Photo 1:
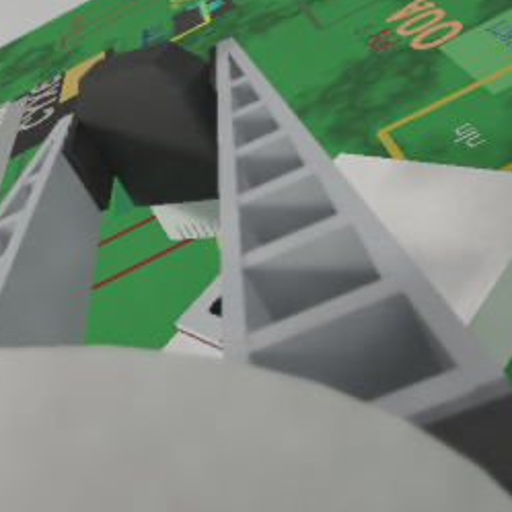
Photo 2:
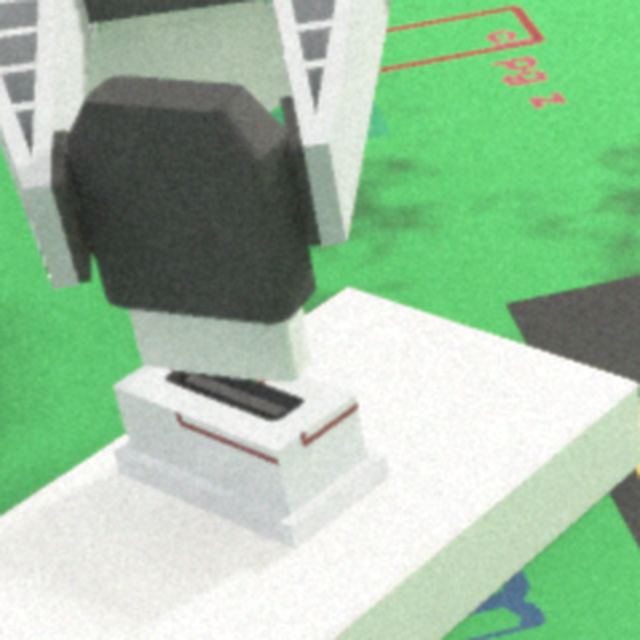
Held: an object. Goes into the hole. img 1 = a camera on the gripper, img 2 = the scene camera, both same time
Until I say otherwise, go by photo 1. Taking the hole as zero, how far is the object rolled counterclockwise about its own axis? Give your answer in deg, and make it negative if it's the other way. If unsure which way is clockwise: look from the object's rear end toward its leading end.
18
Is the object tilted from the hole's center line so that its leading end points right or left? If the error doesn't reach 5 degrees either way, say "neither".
neither
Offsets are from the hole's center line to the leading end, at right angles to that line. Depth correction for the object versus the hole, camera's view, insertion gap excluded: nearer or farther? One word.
nearer
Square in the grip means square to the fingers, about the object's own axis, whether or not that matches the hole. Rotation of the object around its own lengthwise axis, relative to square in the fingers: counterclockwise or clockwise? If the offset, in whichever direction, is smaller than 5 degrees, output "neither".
clockwise
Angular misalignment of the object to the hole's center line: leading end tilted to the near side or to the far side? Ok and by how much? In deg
0 degrees
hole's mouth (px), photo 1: (256, 312)
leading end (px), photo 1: (220, 225)
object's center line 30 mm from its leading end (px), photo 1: (149, 104)
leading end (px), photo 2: (227, 362)
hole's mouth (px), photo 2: (233, 389)
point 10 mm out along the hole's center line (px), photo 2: (220, 332)
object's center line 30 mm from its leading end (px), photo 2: (181, 165)
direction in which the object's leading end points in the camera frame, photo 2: [0.06, 0.77, 0.63]
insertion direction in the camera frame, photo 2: [0.06, 0.77, 0.63]
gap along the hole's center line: 12.5 mm
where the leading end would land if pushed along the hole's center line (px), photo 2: (244, 436)
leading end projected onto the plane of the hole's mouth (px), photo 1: (248, 271)
